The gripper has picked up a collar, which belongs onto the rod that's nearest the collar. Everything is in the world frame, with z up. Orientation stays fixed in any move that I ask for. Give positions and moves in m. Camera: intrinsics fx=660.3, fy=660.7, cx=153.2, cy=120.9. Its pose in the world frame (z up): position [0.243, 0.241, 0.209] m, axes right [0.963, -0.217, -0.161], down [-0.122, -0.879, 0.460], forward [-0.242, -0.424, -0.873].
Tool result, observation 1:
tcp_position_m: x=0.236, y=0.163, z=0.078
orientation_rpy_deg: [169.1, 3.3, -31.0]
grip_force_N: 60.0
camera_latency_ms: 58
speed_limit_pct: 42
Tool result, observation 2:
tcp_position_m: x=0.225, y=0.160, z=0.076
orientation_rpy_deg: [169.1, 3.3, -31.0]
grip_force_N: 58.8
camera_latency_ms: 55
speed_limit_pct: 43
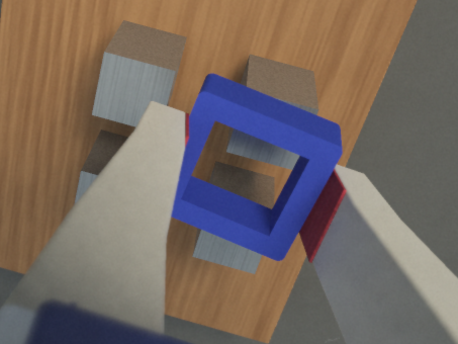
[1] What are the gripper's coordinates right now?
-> x=0.225, y=0.160, z=0.076

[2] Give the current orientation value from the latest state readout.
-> [169.1, 3.3, -31.0]

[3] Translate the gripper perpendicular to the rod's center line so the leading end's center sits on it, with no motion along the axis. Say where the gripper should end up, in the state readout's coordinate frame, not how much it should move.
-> x=0.230, y=0.157, z=0.076
